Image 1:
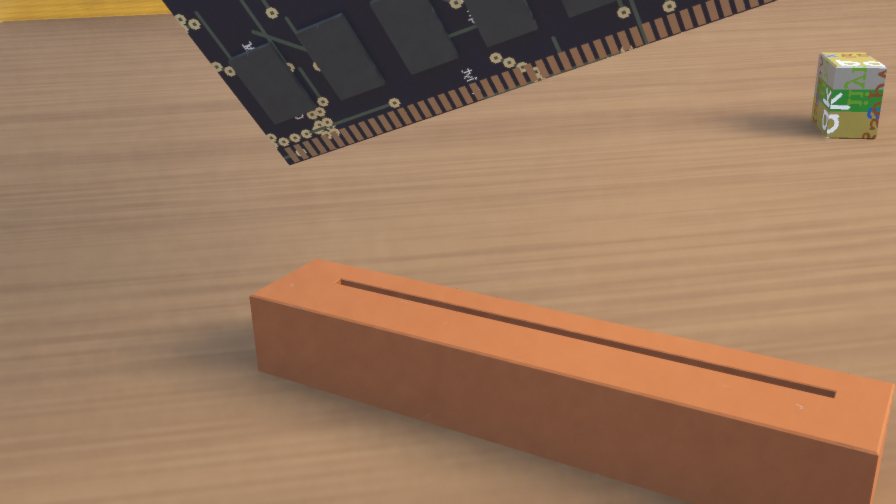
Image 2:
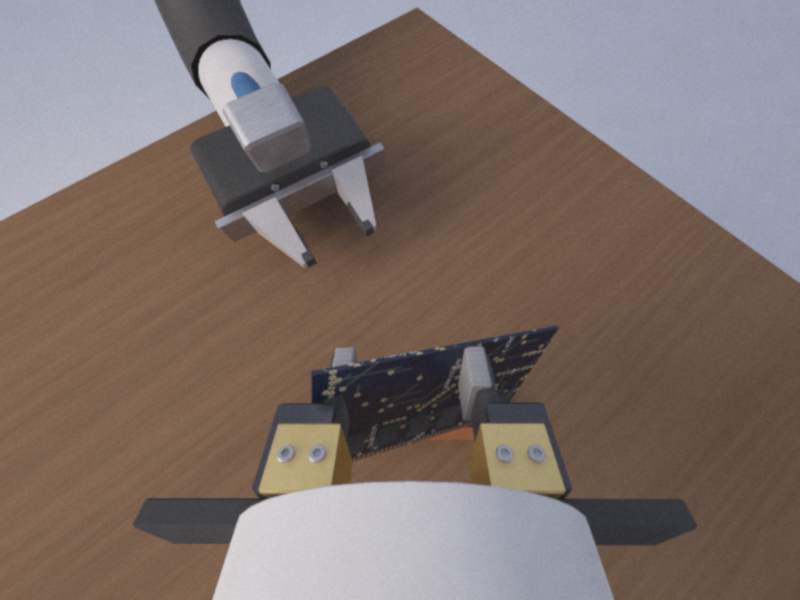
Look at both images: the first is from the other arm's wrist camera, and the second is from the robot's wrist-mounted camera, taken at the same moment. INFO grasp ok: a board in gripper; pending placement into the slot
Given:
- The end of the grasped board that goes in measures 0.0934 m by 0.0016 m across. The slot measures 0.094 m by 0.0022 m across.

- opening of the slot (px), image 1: (550, 329)
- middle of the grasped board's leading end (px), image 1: (517, 86)
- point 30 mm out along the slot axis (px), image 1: (553, 166)
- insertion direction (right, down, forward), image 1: [0.03, 0.93, 0.38]
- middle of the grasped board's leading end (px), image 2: (416, 440)
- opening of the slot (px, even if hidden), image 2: (398, 425)
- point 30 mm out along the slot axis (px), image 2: (396, 425)
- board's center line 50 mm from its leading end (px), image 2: (445, 371)
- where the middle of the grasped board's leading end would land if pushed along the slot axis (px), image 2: (414, 436)
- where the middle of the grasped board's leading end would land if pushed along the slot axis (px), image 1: (517, 305)
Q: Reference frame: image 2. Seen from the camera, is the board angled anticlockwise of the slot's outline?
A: Yes
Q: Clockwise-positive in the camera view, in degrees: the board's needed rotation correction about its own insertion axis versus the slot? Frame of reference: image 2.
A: 19°
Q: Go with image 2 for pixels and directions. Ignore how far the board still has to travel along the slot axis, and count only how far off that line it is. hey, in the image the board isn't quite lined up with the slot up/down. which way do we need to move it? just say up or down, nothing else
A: up
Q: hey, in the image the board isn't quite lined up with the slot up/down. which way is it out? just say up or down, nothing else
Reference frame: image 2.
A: down
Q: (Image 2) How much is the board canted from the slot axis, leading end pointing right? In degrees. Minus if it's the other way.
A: -11
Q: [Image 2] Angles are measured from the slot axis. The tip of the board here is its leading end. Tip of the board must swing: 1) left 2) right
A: 2
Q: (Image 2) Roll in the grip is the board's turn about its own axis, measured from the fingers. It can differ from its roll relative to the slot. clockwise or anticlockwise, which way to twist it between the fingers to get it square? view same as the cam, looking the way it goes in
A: clockwise
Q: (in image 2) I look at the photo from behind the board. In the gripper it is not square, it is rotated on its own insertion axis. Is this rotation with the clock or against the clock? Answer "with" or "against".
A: against
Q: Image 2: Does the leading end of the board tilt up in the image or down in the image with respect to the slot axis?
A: down
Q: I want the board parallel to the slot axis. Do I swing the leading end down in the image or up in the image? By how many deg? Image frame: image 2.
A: up, 30 degrees
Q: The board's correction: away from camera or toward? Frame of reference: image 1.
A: Toward the camera.
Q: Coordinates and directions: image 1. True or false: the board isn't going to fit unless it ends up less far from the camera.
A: True
